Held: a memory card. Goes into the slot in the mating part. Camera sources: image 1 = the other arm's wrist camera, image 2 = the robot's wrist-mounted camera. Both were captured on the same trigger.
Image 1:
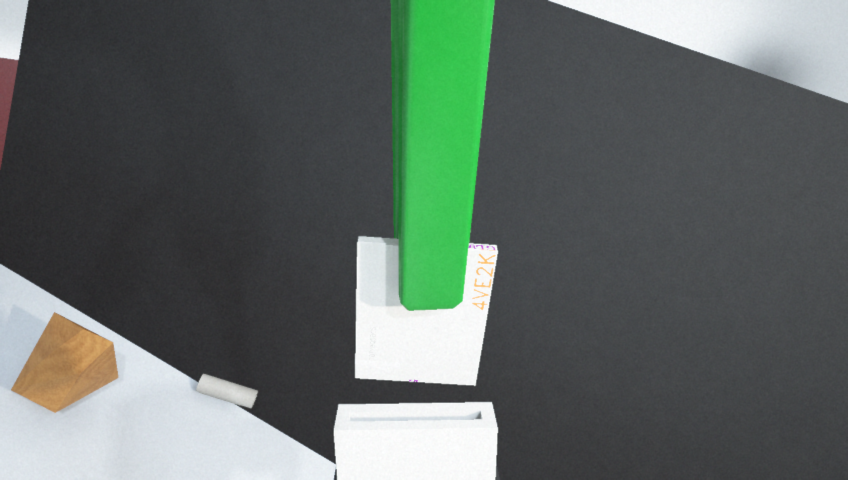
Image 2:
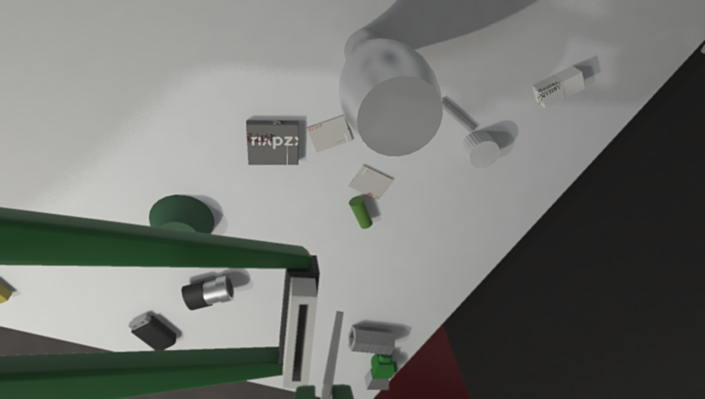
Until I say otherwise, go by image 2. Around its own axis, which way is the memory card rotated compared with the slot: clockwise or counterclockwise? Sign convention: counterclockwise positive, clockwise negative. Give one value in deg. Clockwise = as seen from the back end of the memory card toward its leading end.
-1

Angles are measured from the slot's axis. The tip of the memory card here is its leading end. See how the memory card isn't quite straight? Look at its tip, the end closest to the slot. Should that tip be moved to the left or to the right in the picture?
Left

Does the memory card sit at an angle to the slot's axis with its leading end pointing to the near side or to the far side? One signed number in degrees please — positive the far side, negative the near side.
-2

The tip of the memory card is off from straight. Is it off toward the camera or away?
toward

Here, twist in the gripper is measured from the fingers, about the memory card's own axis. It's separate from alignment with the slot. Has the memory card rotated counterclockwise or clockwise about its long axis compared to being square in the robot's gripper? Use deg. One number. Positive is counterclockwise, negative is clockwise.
-7

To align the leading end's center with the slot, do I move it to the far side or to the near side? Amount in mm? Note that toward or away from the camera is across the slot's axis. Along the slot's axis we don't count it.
Near side, 2.2 mm

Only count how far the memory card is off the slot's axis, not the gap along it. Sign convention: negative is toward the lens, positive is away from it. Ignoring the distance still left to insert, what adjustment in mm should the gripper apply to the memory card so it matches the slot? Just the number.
-2.2
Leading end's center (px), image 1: (415, 378)
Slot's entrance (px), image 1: (415, 415)
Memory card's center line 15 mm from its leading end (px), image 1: (420, 320)
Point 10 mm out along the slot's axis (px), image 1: (414, 369)
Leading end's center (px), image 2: (334, 347)
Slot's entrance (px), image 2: (300, 343)
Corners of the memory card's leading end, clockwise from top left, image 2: (336, 310), (343, 311), (333, 382), (326, 381)
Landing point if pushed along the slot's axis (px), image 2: (334, 345)
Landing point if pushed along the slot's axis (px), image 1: (415, 383)

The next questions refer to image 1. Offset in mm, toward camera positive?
-10.1 mm
